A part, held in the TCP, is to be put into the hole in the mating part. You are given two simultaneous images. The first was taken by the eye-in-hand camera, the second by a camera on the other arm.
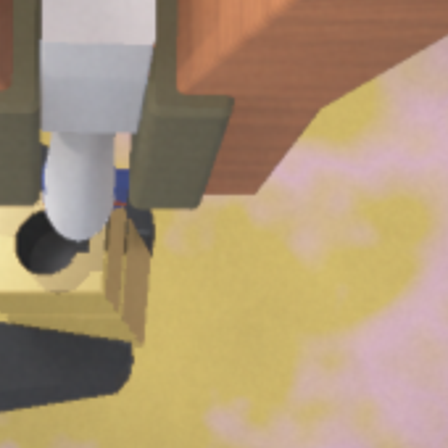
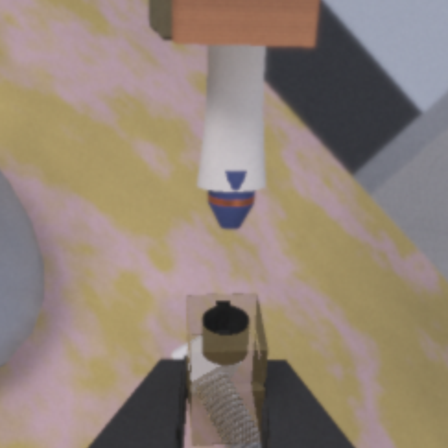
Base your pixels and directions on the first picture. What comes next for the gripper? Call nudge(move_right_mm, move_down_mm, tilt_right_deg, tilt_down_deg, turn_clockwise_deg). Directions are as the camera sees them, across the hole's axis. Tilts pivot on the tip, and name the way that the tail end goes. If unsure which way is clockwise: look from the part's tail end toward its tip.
nudge(-6.9, -1.6, -16, -3, 4)
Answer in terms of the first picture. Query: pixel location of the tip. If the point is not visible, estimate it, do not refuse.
x=77, y=208
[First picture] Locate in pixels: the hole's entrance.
x=46, y=242
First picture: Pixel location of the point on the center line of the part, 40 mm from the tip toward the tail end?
x=91, y=41
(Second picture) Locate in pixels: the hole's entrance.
x=225, y=319
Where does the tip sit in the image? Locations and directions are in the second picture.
x=230, y=226
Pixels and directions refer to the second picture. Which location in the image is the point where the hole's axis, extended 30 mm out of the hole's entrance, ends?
x=231, y=148
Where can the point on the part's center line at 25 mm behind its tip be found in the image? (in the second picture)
x=236, y=54
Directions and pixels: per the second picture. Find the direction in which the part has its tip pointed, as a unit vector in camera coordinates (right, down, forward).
[-0.03, 0.88, 0.47]
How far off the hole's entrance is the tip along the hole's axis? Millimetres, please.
13.0 mm
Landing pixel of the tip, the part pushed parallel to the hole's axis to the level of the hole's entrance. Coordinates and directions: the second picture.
x=227, y=293
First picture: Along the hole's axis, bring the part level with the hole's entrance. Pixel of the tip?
x=105, y=250
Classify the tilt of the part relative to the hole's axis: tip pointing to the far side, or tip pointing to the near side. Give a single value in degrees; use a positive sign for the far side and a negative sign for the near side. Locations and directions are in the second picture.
-16
